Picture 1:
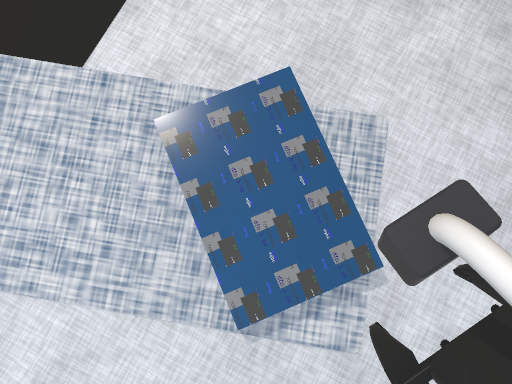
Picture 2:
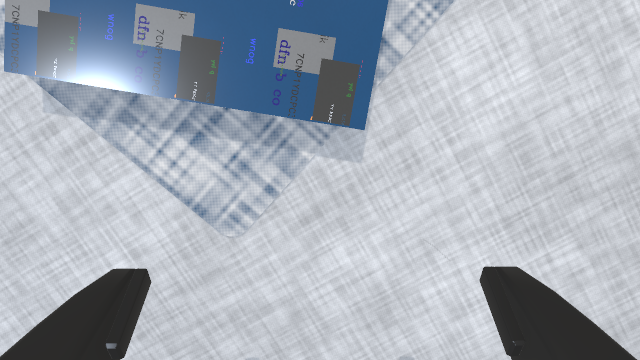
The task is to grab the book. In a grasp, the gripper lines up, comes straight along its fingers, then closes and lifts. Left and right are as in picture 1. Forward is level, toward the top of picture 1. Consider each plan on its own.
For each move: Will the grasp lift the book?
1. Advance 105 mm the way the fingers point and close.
No
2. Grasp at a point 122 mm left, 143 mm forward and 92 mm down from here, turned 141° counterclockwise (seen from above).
No
